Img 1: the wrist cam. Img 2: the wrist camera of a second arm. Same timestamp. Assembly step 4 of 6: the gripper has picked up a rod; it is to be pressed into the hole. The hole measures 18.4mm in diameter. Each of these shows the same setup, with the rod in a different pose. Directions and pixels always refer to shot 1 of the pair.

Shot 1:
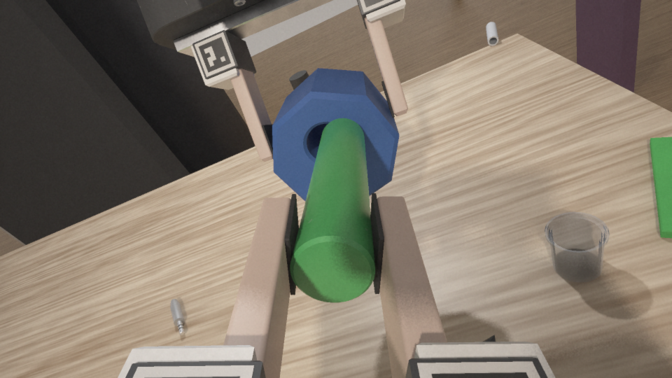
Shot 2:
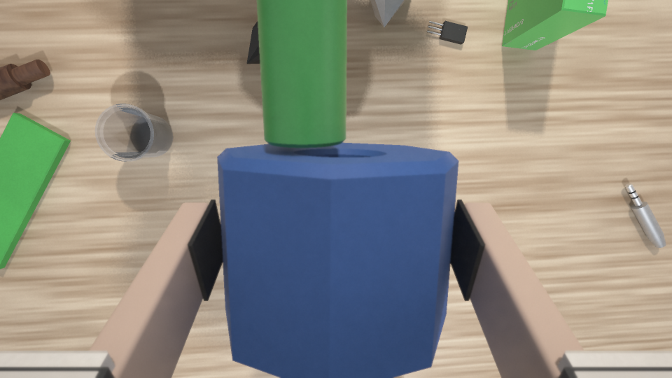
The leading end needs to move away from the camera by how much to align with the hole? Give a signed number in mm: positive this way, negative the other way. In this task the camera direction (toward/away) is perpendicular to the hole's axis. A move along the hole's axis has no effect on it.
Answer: 4.5
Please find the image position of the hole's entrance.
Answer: (327, 144)

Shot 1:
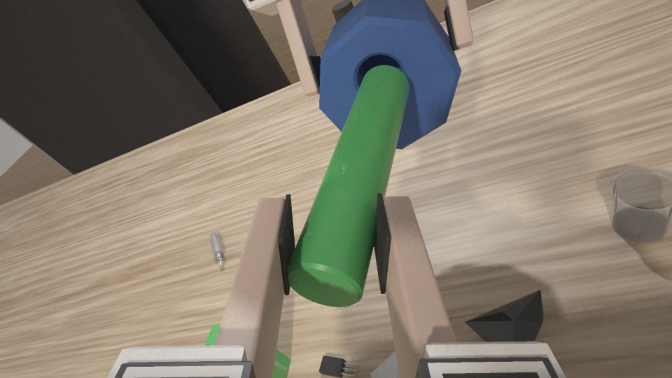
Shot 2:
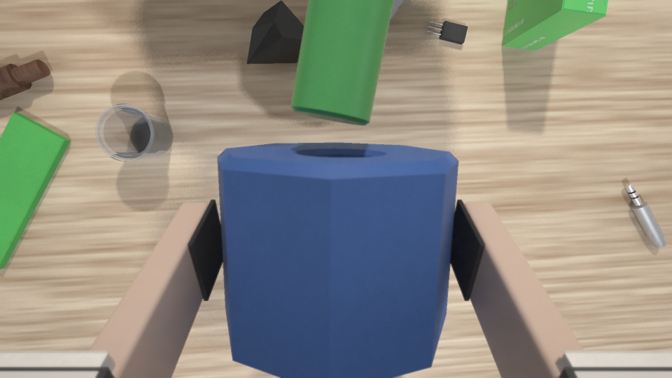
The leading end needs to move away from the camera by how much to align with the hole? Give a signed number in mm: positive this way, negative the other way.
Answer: 0.4
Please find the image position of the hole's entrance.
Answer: (379, 79)

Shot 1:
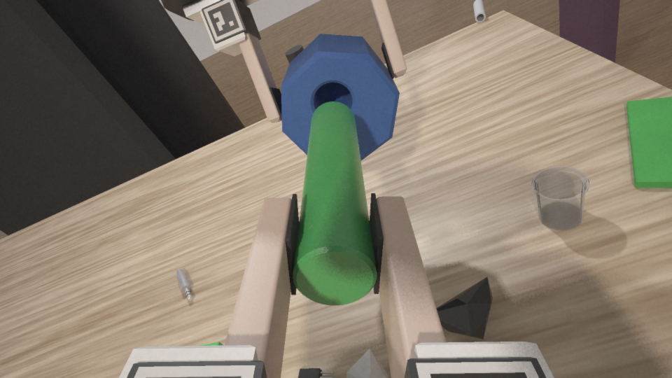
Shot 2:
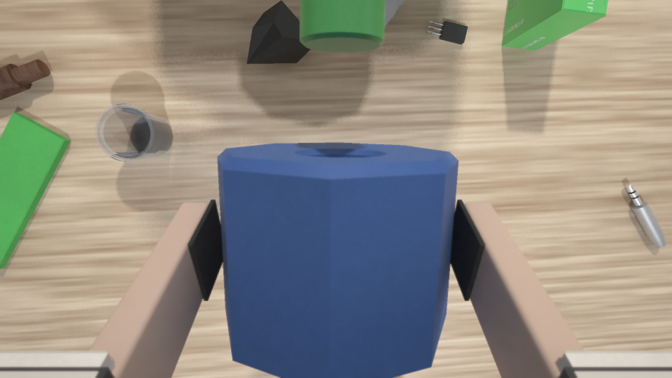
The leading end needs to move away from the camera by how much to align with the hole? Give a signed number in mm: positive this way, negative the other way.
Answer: 0.0
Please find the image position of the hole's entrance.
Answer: (333, 102)
